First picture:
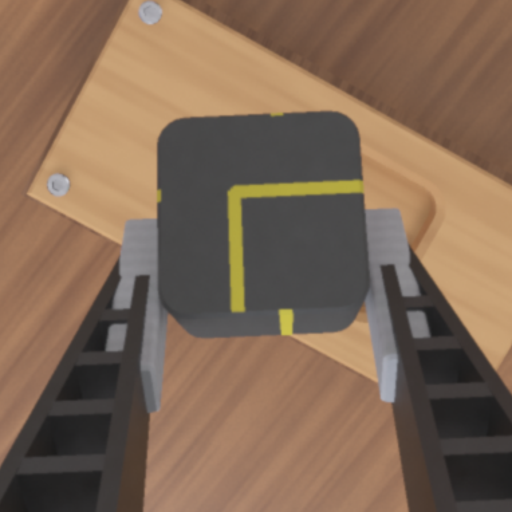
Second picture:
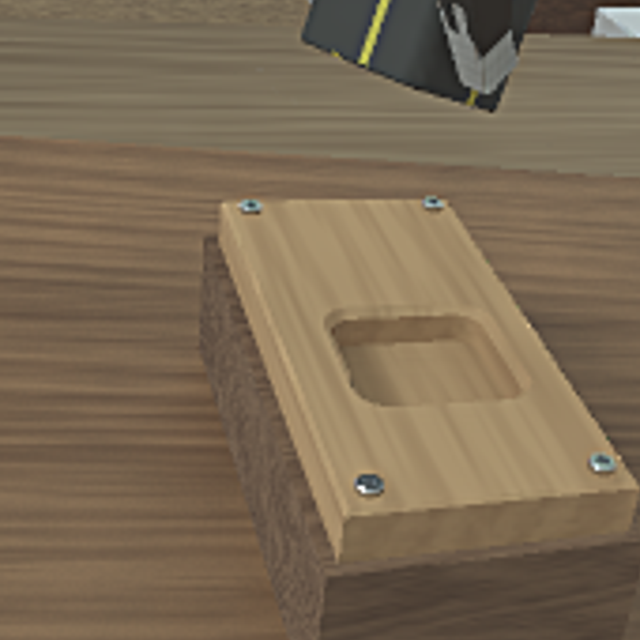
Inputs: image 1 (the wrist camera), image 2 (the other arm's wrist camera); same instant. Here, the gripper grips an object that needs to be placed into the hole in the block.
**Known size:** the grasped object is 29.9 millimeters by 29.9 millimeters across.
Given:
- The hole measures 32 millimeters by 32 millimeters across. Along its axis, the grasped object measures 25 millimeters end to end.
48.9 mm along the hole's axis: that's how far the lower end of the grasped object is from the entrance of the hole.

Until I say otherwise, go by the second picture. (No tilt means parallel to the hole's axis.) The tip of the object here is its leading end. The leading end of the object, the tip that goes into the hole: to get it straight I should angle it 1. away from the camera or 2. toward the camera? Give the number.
1
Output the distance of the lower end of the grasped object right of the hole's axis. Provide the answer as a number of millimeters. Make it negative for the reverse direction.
-12.2
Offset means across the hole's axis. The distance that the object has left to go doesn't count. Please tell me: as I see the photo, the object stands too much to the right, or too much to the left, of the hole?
Too much to the left
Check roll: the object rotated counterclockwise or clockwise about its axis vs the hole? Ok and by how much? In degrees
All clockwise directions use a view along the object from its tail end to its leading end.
31° counterclockwise
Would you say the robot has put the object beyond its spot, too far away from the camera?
Yes
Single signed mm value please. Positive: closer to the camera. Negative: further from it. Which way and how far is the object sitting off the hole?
-15.4
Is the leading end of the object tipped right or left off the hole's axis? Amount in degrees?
12° left
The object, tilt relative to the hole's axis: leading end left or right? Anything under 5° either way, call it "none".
left
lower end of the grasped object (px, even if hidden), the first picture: (265, 247)
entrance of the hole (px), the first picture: (349, 228)
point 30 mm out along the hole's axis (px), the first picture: (365, 250)
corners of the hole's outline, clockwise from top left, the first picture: (321, 130), (446, 200), (376, 323), (251, 256)
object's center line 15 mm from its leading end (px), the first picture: (262, 227)
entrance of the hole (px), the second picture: (426, 351)
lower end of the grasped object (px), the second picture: (399, 77)
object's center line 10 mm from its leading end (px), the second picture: (417, 25)
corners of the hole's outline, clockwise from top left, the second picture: (326, 312), (476, 306), (530, 392), (368, 403)
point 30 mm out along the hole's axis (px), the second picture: (446, 214)
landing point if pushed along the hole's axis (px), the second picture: (370, 303)
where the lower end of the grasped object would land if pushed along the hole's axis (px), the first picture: (262, 211)
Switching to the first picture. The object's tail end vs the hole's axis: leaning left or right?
left
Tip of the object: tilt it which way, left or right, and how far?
2° to the left
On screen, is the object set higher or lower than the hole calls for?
higher
